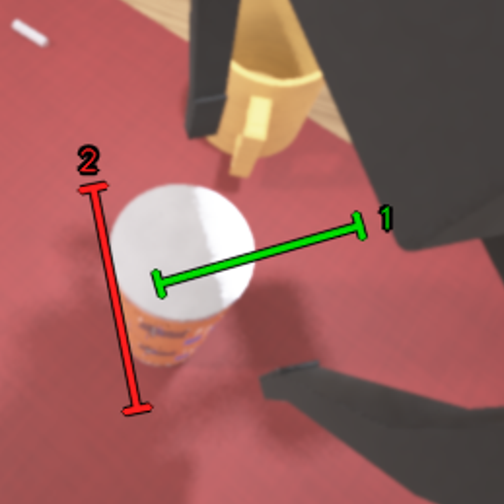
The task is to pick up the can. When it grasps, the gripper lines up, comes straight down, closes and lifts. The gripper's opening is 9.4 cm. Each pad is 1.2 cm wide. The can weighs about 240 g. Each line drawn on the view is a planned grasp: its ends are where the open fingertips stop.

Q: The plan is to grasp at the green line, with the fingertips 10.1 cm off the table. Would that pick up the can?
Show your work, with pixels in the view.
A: Open fingertips: (159, 283) and (359, 225)
Way in: a finger hits the can at (165, 274).
Answer: No.
